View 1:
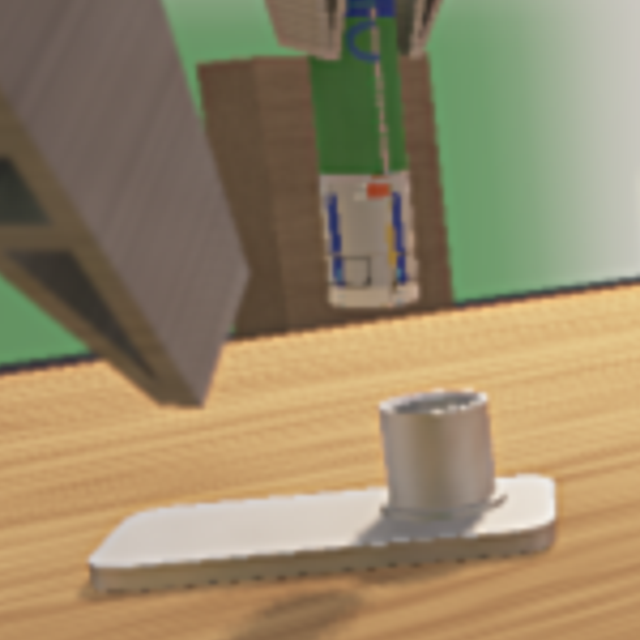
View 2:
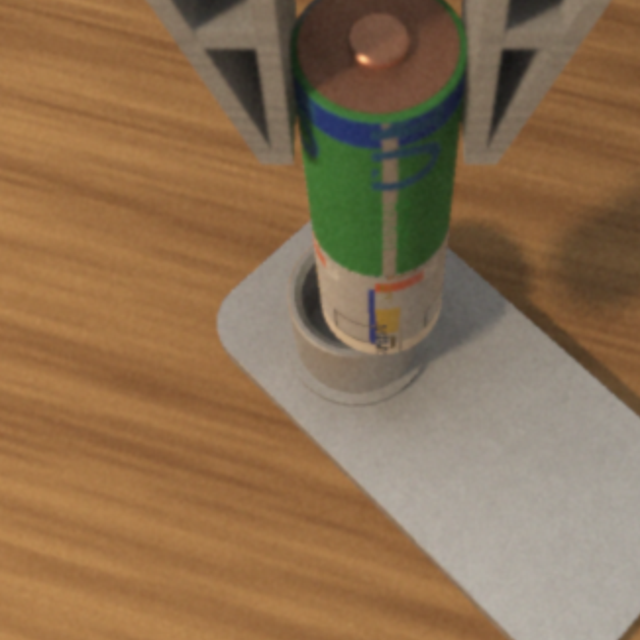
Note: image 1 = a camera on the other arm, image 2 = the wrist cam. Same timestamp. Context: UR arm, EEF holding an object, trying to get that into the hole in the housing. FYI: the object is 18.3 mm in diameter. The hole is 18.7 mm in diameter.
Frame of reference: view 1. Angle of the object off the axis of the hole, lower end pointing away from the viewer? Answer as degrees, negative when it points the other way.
+1
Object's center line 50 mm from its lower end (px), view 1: [354, 66]
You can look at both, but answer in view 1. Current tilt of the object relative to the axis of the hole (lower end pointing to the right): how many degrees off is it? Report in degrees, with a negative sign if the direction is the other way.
-2
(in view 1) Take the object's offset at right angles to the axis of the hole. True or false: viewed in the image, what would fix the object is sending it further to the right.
True
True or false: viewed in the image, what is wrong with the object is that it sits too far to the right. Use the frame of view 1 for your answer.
False
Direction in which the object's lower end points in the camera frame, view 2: [0.01, 0.47, 0.88]
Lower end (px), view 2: [381, 298]
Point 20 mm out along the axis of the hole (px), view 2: [352, 245]
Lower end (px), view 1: [375, 301]
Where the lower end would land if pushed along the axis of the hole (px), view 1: [386, 401]
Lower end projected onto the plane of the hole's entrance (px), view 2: [381, 346]
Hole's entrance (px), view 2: [354, 291]
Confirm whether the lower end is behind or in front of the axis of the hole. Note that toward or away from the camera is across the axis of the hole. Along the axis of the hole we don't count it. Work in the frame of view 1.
Behind
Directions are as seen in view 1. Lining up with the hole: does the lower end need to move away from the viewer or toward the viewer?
Toward
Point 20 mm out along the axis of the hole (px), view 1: [423, 311]
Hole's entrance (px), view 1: [433, 401]
